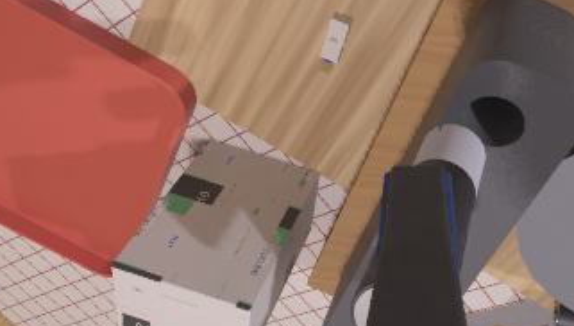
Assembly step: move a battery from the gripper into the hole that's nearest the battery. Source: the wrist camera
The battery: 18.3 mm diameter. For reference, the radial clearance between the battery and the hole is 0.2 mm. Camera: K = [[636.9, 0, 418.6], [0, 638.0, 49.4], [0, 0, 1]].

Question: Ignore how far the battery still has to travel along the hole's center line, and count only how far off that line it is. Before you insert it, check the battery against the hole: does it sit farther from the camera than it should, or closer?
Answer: Farther
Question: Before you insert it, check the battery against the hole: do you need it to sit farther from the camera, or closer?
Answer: Closer
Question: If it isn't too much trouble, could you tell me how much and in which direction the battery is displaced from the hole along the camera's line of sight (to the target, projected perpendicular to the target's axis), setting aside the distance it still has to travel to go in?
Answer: 2.3 mm away from the camera
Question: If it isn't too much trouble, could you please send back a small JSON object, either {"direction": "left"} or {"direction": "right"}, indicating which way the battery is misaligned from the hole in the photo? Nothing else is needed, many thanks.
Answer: {"direction": "left"}
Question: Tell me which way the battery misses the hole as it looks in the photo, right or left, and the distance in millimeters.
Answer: Left, 9.5 millimeters
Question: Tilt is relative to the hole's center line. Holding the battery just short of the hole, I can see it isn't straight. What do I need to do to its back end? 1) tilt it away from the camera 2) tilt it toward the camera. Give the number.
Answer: 1
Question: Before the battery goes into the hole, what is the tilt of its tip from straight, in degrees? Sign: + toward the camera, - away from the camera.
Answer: -9.4°
